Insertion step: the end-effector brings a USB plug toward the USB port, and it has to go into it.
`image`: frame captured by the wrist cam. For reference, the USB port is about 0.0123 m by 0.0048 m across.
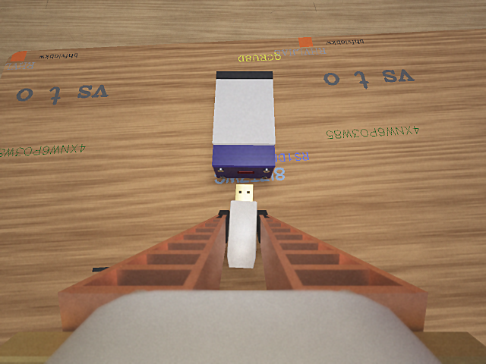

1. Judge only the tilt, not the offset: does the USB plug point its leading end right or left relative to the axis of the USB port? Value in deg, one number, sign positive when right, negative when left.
2

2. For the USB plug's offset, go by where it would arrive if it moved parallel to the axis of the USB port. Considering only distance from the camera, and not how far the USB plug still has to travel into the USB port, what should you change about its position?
Move it farther from the camera
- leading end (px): (244, 185)
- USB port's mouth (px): (245, 172)
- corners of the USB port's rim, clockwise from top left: (237, 171), (254, 171), (254, 173), (237, 173)
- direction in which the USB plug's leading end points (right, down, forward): [0.04, -0.94, 0.33]
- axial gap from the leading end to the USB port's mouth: 11 mm
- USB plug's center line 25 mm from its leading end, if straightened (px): (244, 222)
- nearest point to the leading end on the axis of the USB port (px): (245, 187)
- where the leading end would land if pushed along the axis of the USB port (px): (244, 170)
